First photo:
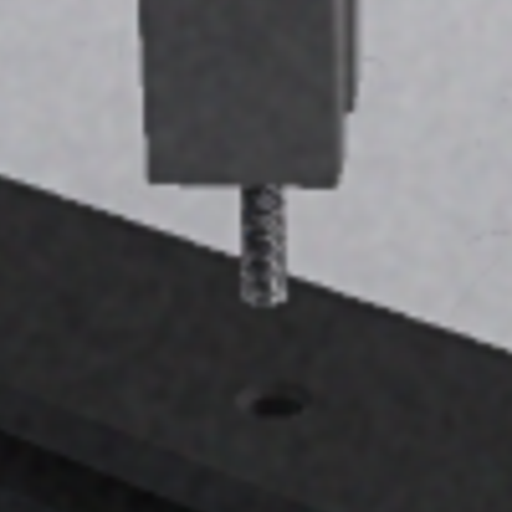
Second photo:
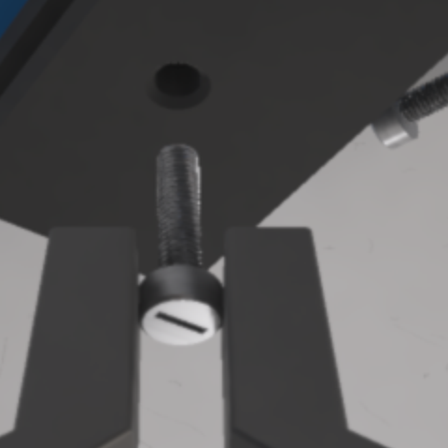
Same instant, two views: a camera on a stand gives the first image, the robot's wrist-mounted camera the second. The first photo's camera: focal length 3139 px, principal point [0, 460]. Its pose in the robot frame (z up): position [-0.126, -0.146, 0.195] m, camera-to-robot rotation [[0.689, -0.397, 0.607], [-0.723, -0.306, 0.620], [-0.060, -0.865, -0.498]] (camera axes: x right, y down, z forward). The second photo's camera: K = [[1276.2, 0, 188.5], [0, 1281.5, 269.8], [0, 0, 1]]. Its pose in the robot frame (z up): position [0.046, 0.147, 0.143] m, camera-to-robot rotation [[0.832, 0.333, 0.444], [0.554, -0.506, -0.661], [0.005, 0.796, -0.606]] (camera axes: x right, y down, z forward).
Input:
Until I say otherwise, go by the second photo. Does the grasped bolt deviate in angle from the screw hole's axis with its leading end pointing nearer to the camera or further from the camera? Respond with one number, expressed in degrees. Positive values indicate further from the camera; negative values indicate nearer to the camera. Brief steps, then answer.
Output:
If it were straight, the grasped bolt would be seen about 48° from end-on
It's seen about 48° from end-on
Its rear end leans 48 - 48 = 0°
Answer: 0
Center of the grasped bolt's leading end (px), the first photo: [264, 296]
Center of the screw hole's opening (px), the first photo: [274, 399]
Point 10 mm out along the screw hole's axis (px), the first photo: [272, 319]
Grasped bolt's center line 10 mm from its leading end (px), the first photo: [262, 212]
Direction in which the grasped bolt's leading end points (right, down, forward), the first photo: [0.06, 0.87, 0.48]
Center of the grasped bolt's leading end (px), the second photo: [177, 156]
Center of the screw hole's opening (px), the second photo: [177, 86]
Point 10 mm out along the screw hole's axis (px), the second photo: [177, 144]
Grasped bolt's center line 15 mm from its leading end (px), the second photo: [179, 254]
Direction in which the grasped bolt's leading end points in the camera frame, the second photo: [-0.02, -0.79, 0.61]
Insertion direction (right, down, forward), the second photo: [0.00, -0.80, 0.61]
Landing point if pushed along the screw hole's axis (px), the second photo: [177, 81]
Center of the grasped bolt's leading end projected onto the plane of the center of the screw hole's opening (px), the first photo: [266, 399]

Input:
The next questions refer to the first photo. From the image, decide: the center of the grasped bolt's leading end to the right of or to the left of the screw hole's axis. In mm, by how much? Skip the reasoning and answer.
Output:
0.9 mm left

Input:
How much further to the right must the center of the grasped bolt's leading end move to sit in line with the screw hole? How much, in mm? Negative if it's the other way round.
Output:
+0.9
